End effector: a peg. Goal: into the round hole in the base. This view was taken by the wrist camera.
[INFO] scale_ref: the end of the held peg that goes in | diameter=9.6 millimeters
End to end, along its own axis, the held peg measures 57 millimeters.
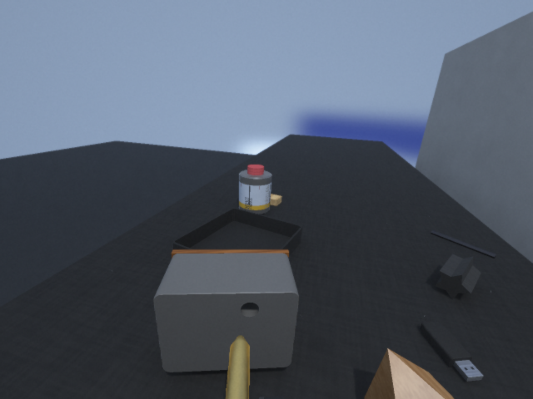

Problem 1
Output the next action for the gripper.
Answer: Shift the peg 5.2 mm right and 2.7 mm away from the camera. Then slide it straight in.
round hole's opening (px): [249, 309]
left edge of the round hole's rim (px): [240, 310]
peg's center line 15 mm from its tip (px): [238, 366]
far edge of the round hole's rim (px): [249, 316]
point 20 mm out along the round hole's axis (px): [250, 338]
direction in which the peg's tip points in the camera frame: [-0.05, -0.38, 0.92]
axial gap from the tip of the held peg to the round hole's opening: 21.1 mm
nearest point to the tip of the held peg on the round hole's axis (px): [250, 340]
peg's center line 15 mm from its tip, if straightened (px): [240, 365]
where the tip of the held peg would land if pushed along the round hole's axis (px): [241, 306]
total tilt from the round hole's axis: 2°
